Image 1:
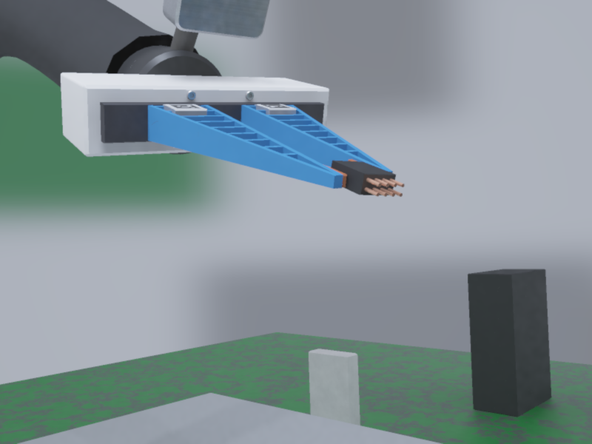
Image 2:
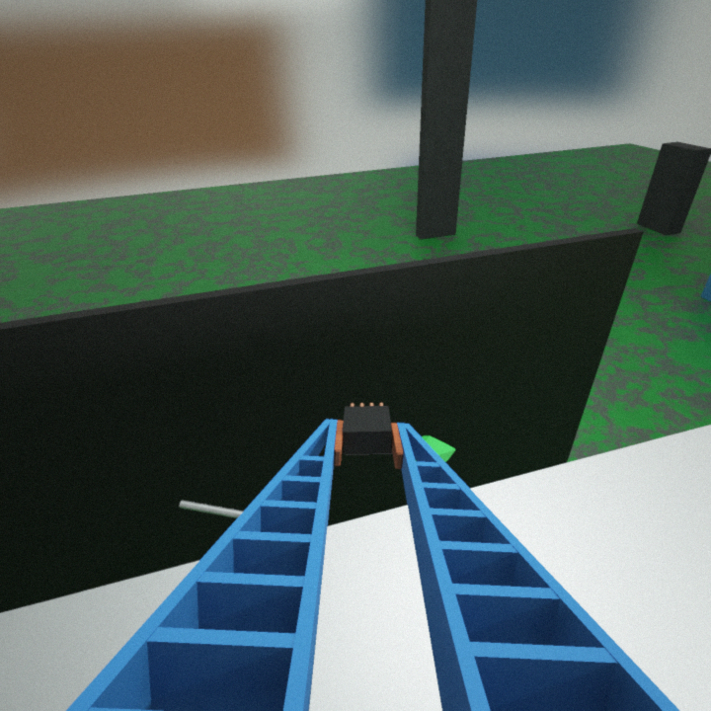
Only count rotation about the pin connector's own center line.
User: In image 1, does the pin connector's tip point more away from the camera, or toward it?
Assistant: toward
